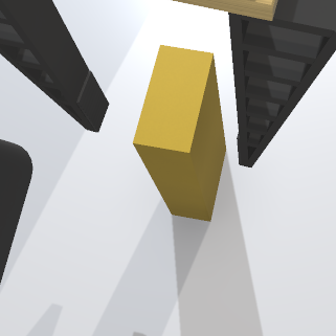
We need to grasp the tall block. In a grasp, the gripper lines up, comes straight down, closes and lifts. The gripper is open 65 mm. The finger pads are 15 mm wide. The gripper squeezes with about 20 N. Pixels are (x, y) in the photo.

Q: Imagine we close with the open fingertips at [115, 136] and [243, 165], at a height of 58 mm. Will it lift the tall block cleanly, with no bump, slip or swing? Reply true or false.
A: true
